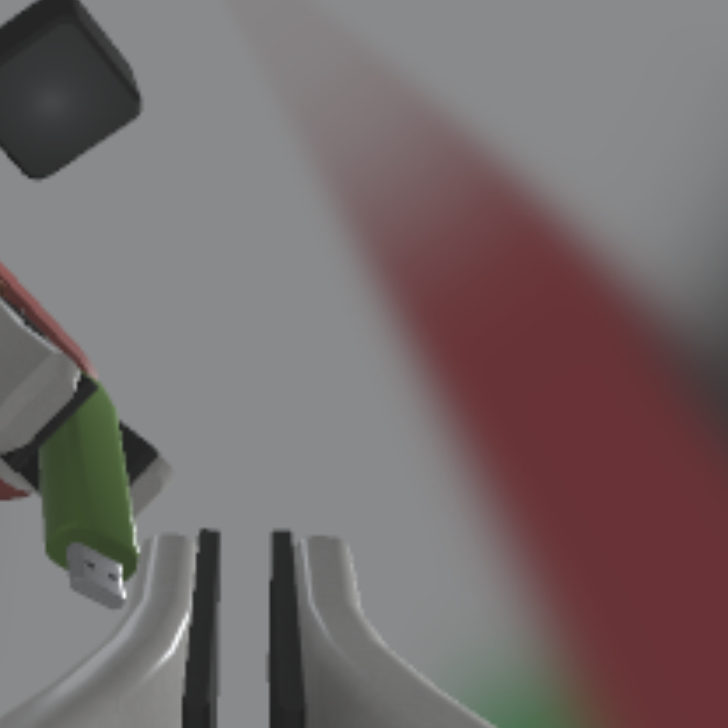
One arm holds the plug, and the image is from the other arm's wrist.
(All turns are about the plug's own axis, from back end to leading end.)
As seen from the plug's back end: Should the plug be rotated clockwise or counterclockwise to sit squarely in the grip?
Counterclockwise
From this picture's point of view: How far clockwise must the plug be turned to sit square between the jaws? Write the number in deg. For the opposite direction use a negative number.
+15
